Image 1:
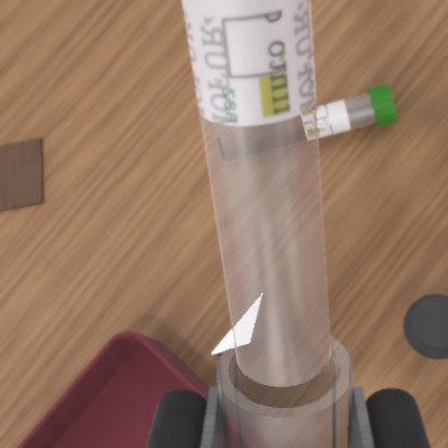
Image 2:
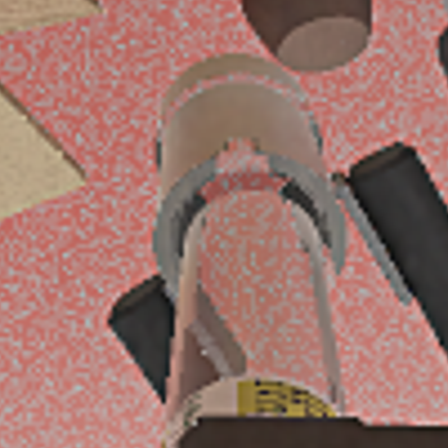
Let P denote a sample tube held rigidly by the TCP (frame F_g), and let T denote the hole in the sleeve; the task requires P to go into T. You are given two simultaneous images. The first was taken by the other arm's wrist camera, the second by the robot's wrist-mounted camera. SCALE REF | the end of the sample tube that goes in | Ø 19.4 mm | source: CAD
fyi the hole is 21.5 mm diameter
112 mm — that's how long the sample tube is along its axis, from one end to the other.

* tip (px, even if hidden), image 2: (252, 249)
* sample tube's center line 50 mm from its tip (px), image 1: (260, 133)
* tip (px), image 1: (284, 356)
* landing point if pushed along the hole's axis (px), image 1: (284, 367)
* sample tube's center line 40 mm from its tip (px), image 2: (255, 382)
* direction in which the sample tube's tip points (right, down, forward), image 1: [0.11, 0.86, 0.50]
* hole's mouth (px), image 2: (250, 242)
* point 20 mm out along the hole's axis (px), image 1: (281, 288)
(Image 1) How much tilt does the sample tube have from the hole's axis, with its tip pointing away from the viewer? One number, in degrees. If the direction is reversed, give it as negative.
1
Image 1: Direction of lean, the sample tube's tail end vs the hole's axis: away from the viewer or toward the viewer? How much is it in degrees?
toward, 1°
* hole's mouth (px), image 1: (284, 367)
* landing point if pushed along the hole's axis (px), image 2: (251, 242)
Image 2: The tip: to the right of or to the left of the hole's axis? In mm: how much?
right, 0.1 mm
